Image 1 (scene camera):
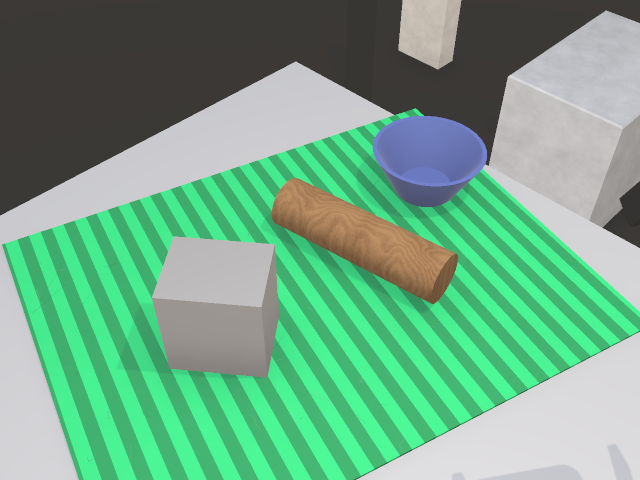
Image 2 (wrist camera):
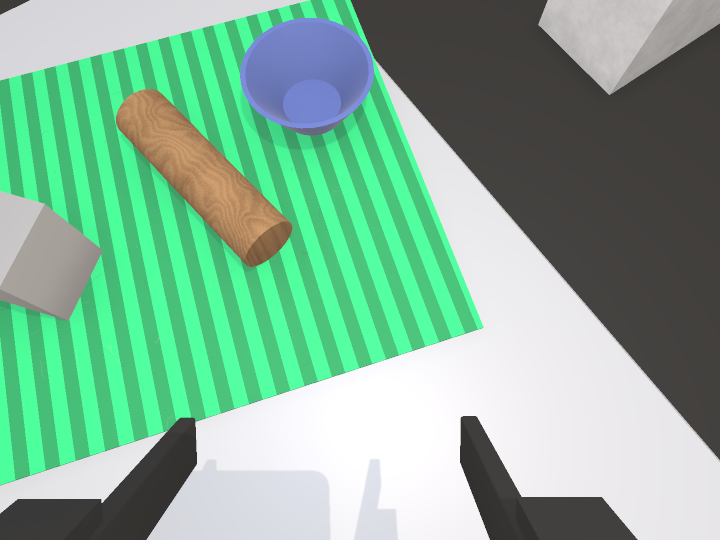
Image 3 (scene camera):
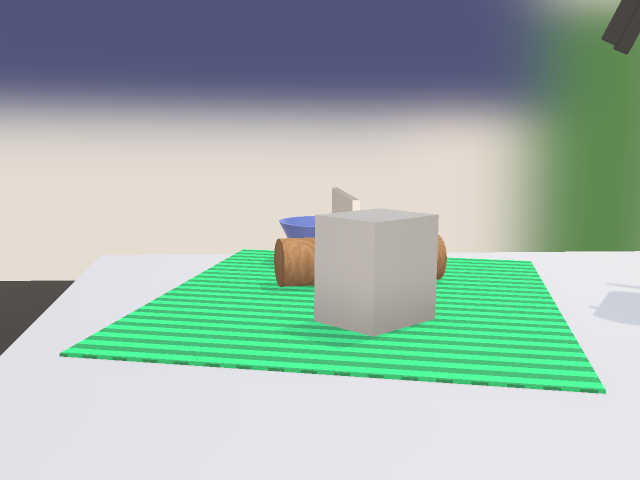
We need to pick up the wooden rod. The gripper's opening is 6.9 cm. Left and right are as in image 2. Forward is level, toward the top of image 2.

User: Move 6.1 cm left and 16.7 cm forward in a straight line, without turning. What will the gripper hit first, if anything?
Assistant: Nothing
